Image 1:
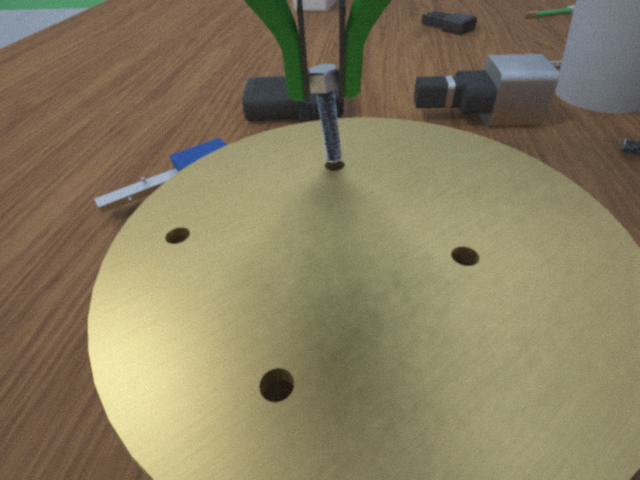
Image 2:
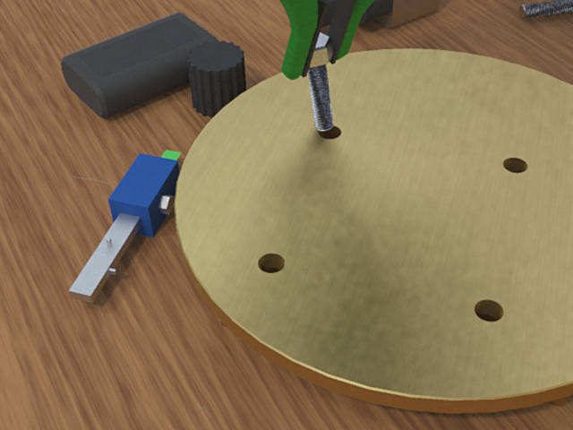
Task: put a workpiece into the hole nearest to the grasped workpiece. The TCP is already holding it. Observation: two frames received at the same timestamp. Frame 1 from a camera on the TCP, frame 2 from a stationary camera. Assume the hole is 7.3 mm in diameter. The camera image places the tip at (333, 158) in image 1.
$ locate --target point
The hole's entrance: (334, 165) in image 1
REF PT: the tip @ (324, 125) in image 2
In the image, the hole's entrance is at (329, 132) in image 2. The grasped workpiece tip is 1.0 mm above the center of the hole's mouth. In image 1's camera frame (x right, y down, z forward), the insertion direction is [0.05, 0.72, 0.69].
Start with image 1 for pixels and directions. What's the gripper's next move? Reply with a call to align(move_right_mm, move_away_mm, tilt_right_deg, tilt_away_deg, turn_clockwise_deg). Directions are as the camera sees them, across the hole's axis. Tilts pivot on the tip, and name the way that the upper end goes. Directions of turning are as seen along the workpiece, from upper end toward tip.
align(0.2, -2.7, 5, -3, 0)
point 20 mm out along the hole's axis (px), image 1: (333, 112)
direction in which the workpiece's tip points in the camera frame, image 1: [0.14, 0.75, 0.64]
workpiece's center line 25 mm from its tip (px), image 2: (315, 59)
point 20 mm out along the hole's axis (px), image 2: (331, 79)
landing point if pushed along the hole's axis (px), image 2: (324, 128)
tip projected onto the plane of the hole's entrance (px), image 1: (334, 161)
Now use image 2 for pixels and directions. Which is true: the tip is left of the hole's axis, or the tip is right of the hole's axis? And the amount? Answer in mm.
left, 1.9 mm
